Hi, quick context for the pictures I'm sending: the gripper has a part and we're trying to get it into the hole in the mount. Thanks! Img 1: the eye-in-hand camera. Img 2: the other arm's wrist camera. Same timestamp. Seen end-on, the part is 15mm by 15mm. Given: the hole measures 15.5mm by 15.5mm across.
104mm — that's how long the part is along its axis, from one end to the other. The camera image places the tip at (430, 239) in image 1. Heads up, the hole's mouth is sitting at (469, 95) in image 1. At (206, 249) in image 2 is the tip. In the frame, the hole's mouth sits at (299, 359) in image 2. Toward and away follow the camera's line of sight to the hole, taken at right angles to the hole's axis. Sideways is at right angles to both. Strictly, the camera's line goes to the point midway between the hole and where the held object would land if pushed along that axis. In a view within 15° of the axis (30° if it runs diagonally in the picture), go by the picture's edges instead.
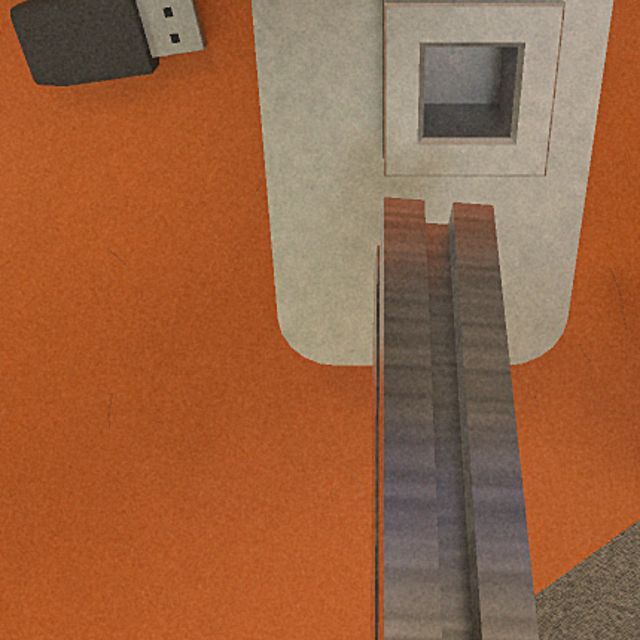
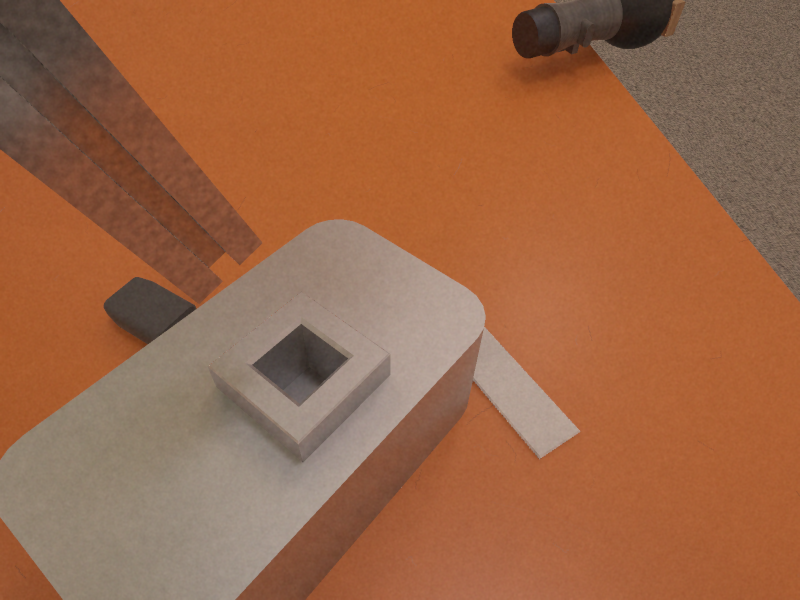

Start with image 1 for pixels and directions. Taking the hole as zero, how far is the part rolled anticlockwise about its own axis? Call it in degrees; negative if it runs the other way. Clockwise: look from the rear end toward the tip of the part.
-6

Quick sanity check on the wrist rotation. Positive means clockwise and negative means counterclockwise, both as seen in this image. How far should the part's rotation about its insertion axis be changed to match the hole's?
-6°

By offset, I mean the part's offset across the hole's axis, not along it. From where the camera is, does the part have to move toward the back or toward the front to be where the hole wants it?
front

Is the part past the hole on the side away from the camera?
Yes

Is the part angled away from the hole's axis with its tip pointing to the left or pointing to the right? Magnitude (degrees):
Right, 4°

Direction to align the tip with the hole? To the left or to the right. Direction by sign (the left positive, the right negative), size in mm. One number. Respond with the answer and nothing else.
-9.8

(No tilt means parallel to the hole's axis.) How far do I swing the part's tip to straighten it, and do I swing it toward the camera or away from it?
19°, away from the camera

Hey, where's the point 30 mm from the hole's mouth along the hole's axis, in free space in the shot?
(486, 160)

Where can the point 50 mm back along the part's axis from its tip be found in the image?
(445, 573)

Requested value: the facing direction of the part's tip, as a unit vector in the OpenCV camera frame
[0.00, -0.82, 0.58]

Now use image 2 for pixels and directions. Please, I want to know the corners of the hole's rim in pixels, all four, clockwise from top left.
(251, 362), (300, 321), (347, 356), (298, 401)

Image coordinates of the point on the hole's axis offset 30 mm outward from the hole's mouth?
(281, 270)

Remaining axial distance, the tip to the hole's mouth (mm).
37.2 mm

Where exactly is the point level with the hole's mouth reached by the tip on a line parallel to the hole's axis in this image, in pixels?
(246, 365)

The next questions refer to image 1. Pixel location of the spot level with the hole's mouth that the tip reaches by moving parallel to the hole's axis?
(421, 146)

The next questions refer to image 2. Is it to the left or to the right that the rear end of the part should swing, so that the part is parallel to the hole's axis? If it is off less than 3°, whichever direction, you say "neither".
Right

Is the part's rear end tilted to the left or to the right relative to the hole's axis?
Left

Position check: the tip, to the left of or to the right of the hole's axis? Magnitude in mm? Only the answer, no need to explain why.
Left, 11.9 mm

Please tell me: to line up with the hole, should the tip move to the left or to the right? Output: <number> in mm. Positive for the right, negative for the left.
11.9
